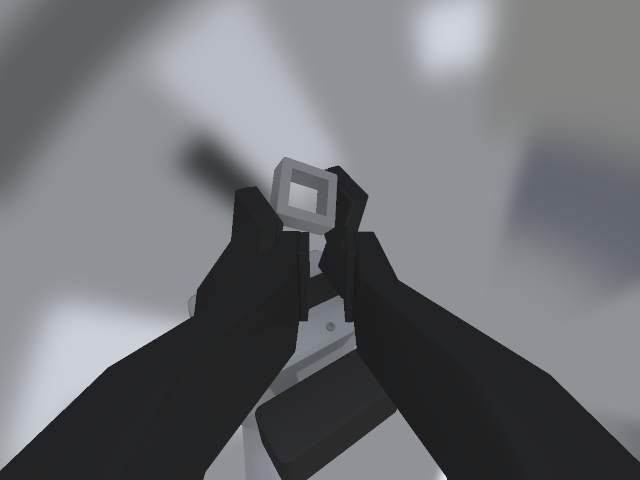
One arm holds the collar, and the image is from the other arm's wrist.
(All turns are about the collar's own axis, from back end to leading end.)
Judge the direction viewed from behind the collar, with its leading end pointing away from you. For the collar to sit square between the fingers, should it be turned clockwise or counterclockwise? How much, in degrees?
Clockwise, 30 deg
